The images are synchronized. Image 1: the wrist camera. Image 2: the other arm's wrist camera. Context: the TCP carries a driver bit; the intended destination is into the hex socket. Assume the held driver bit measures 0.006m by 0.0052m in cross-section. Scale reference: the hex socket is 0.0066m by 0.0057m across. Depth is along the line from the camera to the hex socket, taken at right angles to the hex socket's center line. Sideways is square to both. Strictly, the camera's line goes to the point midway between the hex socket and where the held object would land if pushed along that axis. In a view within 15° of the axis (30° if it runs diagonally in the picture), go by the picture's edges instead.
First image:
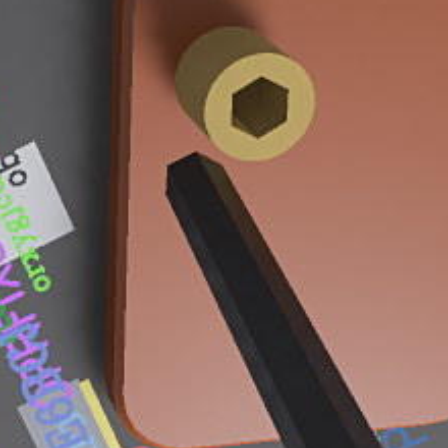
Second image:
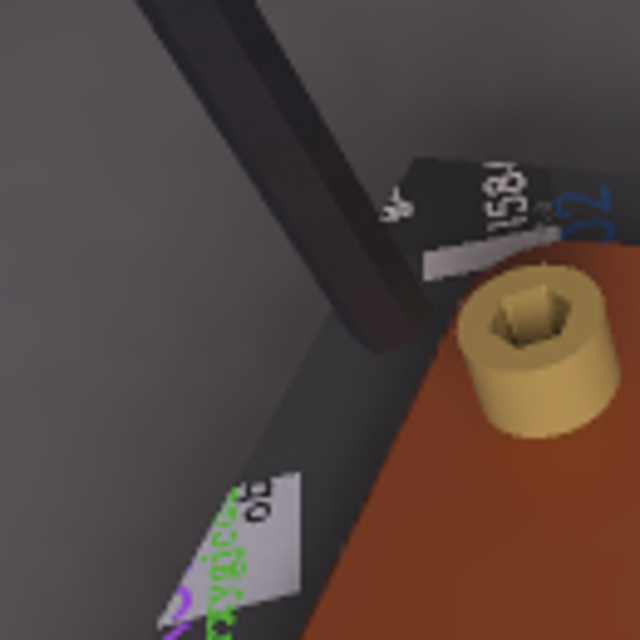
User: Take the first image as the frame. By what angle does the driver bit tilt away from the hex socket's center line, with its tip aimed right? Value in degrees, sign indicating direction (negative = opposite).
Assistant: 7
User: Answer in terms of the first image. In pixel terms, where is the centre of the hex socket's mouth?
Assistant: (259,107)
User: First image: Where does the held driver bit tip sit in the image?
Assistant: (192,177)
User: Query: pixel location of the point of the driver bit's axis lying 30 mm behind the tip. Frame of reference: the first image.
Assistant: (286,358)
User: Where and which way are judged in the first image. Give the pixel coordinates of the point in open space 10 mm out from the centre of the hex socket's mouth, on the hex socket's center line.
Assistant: (304,148)
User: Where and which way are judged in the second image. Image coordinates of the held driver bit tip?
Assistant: (395,325)
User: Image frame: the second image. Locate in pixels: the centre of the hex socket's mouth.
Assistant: (530,316)
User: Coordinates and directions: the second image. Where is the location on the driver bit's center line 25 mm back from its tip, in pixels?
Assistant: (248,86)
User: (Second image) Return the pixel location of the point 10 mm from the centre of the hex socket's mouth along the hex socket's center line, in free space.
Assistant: (505,229)
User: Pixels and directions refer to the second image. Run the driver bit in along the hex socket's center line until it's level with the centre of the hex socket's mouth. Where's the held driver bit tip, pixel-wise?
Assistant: (407,358)
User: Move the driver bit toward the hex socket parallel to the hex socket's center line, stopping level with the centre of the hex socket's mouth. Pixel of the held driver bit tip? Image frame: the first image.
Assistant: (178,161)
